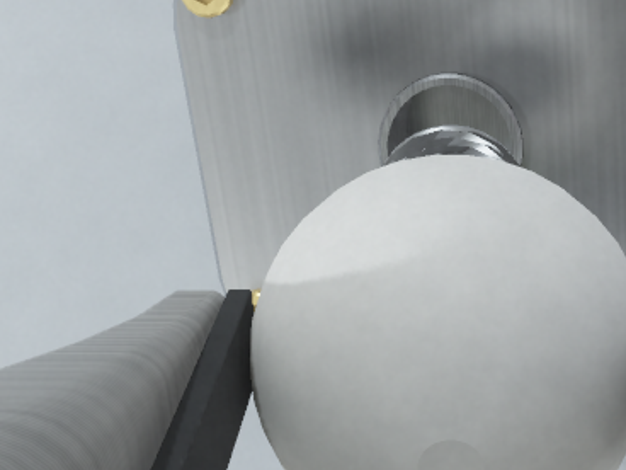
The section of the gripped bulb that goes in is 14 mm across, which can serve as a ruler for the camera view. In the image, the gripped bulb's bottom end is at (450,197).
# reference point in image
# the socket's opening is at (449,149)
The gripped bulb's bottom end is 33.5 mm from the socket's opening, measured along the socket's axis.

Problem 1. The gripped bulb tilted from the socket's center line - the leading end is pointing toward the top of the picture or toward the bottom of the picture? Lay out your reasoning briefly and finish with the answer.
Leading end at (450,197)
30 mm back along its center line: (450,357)
If it were straight, that would be at (391,315)
The difference has a component of 40.9 px toward the bottom of the picture
At about 14.41 px/mm, that's 40.9 / 14.41 = 2.8 mm
Its back end leans asin(2.8 / 30) = 5° that way, so its leading end points toward the top of the picture
Answer: up
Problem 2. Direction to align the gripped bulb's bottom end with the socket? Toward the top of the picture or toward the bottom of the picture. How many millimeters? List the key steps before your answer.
Leading end at (450,197), socket at (449,149)
Gap along the axis ≈ 33.5 mm
Pushed straight in, it lands at (486,126)
Its miss has a component of 23.9 px toward the top of the picture
Scale that way ≈ 8.45 px/mm
Offset = 23.9 / 8.45 = 2.8 mm
Answer: 2.8 mm down
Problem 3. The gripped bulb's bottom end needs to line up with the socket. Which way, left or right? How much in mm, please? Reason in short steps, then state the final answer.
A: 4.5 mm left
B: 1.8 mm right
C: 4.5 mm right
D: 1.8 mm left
Leading end at (450,197), socket at (449,149)
Gap along the axis ≈ 33.5 mm
Pushed straight in, it lands at (486,126)
Its miss has a component of 37.4 px right
Scale that way ≈ 8.37 px/mm
Offset = 37.4 / 8.37 = 4.5 mm
Answer: A
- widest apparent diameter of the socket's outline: 127 px
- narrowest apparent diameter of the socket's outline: 122 px
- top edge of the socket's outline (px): (449,85)
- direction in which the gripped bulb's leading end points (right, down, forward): [0.00, -0.48, 0.88]
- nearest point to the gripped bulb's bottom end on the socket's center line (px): (402,226)
